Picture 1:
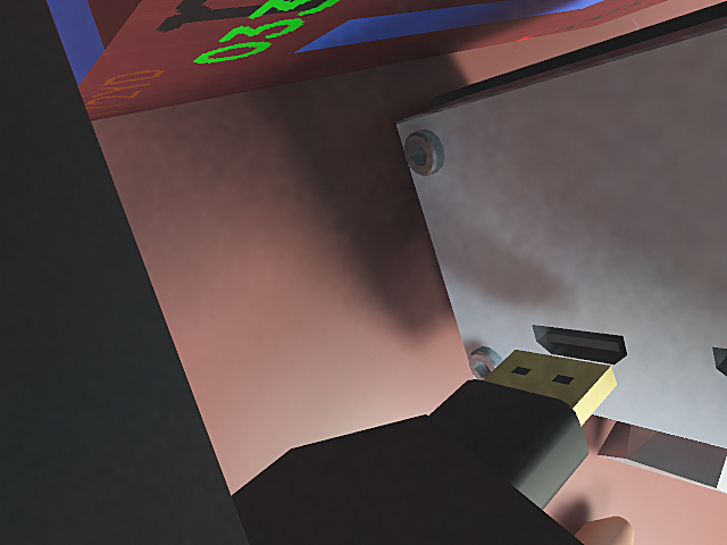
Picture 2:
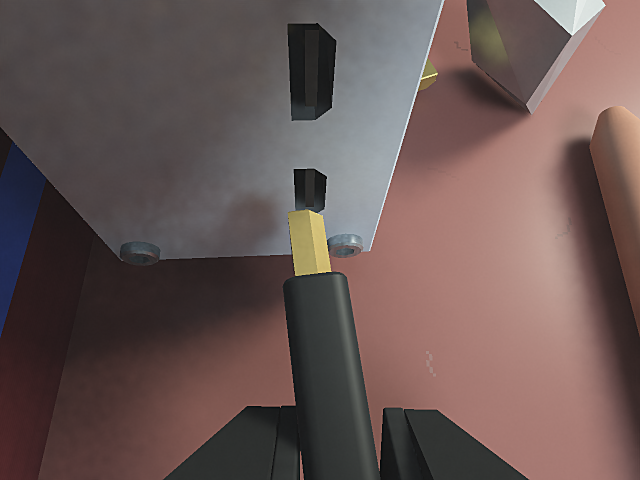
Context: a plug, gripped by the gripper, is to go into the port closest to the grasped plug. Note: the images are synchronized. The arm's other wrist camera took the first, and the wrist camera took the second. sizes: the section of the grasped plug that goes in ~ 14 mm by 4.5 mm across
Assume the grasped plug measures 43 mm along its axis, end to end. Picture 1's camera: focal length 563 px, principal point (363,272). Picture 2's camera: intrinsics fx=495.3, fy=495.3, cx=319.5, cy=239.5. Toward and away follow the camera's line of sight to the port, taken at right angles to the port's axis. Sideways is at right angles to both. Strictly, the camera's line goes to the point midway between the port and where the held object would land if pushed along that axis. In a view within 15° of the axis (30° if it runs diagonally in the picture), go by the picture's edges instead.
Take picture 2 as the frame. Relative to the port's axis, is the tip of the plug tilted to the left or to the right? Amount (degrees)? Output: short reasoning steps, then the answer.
Tip at (305,231)
30 mm back along its center line: (337,467)
If it were straight, that would be at (316,469)
The difference has a component of 21.6 px to the right
At about 8.74 px/mm, that's 21.6 / 8.74 = 2.5 mm
Its back end leans asin(2.5 / 30) = 5° that way, so its tip points to the left
Final answer: 5 degrees left

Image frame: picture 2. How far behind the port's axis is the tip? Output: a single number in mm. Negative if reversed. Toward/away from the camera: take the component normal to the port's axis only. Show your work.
Picture 2: tip at (305,231), port at (310,194)
Picture 1: tip at (565,370), port at (577,344)
Let g be the gap along the axis, d the offset away from picture 2's camera, and s the offset to the right in picture 2
s ≈ -0.9 mm
In picture 2 it looks 5.2 mm out along the axis: 0.87 g + 0.5 d = 5.2
In picture 1 it looks 1.4 mm across the axis (down is positive): -0.63 d + 0.78 s = 1.4
Solving: g = 7.9 mm, d = -3.3 mm
Final answer: -3.3

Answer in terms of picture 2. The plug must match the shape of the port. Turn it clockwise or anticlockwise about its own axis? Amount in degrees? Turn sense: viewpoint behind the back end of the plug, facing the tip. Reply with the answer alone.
1 degree clockwise

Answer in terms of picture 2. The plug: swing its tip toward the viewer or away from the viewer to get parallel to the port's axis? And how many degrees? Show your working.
If it were straight, the plug would be seen about 65° from end-on
It's seen about 66° from end-on
Its back end leans 66 - 65 = 1° away from the viewer, so its tip points toward the viewer
Final answer: 1 degree away
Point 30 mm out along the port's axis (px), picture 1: (432,471)
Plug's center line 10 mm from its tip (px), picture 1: (519,418)
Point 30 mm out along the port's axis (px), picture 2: (320,400)
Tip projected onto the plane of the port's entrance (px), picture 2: (303,183)
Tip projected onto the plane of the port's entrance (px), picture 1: (597,341)

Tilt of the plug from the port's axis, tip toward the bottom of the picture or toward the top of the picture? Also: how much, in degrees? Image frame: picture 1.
3 degrees up

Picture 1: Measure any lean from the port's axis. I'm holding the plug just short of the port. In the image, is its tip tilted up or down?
Up
